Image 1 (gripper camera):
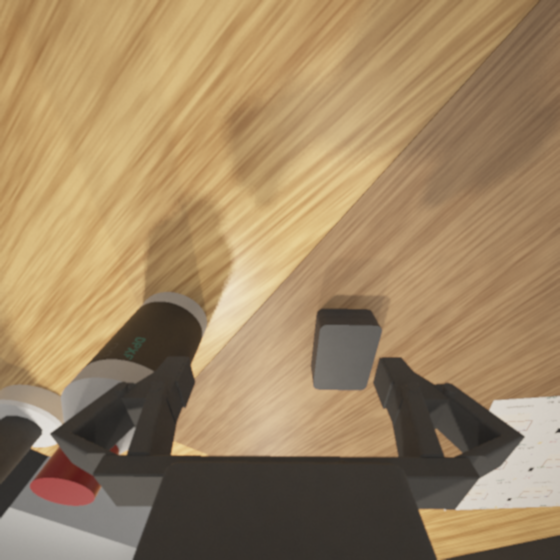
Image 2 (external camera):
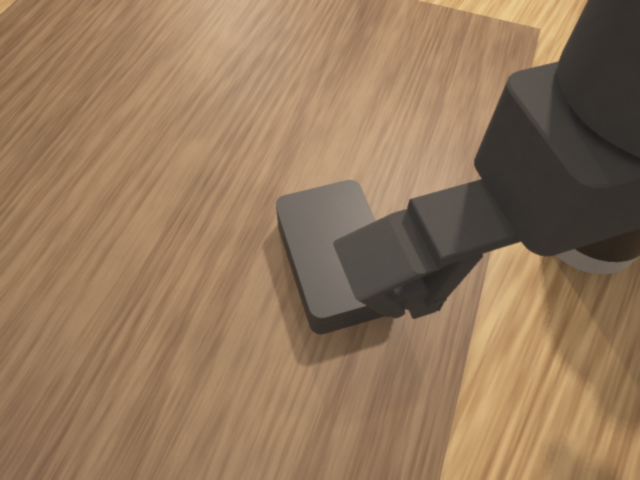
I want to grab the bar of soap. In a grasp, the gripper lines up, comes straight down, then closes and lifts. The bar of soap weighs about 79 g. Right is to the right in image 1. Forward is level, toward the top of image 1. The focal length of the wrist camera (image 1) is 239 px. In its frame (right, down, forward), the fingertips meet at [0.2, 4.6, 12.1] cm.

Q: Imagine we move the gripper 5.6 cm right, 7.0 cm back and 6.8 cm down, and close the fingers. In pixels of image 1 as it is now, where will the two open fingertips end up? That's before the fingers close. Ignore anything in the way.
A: [293, 364] and [397, 364]

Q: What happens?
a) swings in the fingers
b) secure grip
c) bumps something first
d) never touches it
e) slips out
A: d

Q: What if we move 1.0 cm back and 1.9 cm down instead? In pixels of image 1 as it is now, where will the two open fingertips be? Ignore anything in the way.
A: [205, 356] and [361, 356]
